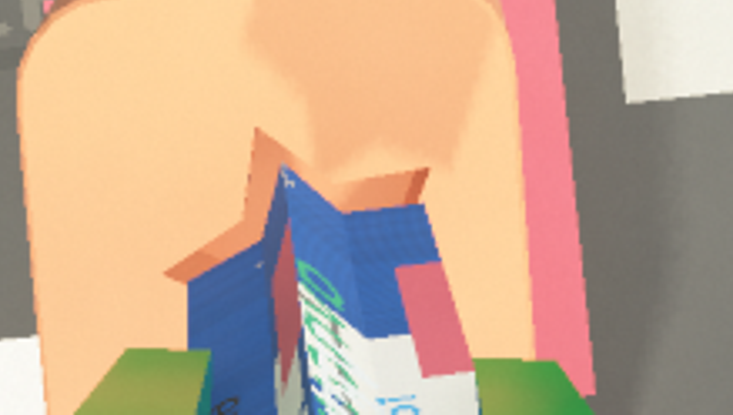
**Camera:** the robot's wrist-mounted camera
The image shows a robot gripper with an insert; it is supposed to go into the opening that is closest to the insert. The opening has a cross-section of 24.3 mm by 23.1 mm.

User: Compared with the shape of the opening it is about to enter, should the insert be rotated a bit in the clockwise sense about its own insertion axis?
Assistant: No
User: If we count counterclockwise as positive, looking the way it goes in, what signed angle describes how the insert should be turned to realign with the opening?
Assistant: 6°
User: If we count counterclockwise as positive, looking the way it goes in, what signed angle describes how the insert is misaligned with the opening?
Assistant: -6°
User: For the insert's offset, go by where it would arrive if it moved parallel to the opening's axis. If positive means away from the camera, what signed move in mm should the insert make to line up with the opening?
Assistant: +2.4 mm
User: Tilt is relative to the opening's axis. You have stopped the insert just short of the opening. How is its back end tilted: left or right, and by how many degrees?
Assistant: Right, 7°
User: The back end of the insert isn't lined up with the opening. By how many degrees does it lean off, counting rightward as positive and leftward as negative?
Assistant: +7°
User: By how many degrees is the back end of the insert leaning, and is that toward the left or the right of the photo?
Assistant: 7°, toward the right.
